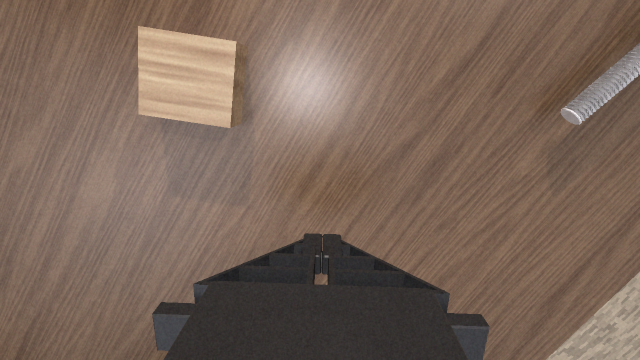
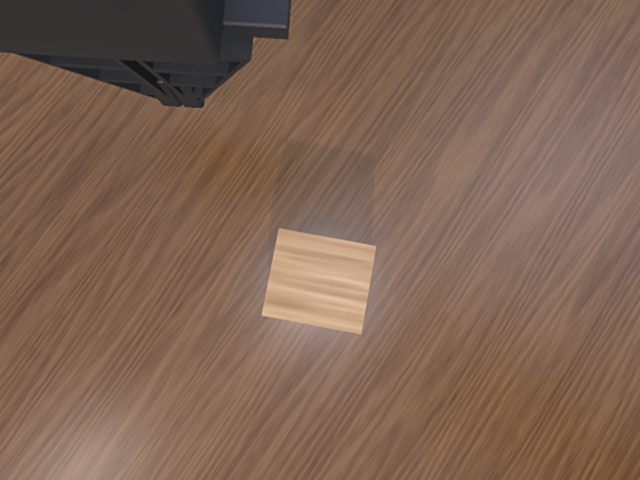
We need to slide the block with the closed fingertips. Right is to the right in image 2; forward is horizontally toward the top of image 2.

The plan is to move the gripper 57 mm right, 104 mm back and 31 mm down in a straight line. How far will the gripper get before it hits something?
About 57 mm
